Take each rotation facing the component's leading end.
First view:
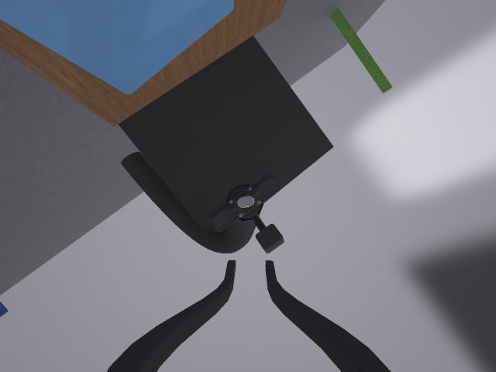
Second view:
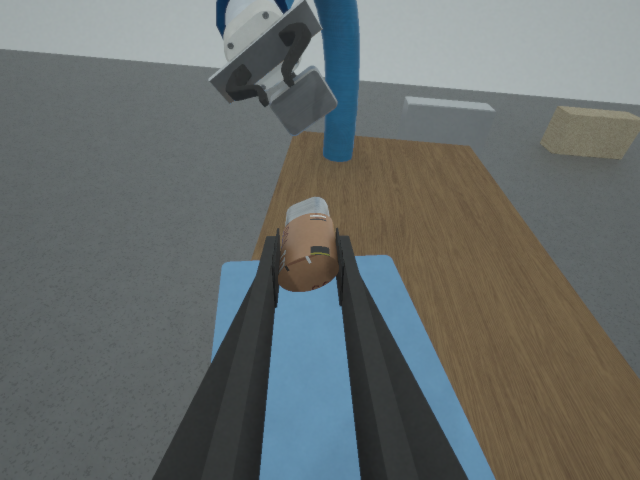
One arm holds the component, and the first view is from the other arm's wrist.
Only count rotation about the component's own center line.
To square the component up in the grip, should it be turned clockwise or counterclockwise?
counterclockwise
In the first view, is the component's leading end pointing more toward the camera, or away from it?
toward
